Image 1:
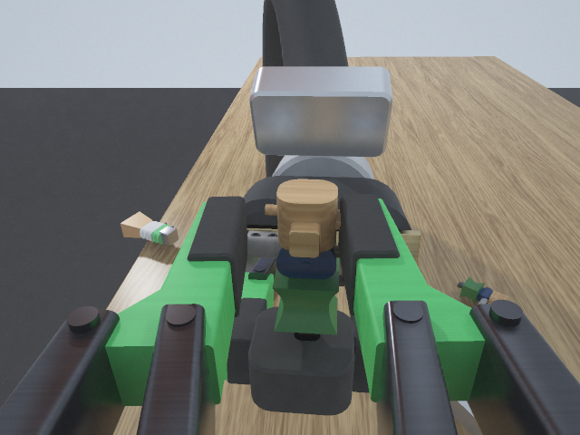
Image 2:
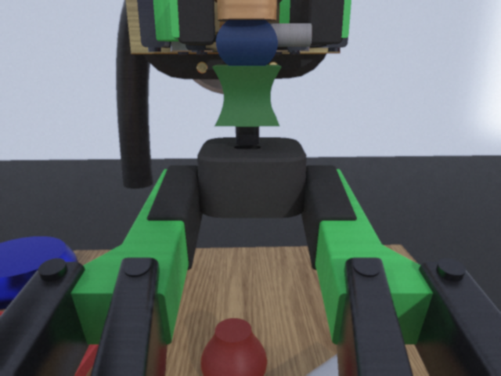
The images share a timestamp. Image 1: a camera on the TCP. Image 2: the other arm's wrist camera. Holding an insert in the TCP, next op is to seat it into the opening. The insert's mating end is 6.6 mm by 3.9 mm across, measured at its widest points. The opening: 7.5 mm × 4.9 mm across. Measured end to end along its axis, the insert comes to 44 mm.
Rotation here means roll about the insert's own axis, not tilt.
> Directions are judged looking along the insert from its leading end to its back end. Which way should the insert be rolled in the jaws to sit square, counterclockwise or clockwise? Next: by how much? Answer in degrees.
Clockwise, 6°
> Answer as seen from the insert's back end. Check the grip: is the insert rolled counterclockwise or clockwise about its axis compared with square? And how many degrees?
Clockwise, 6°
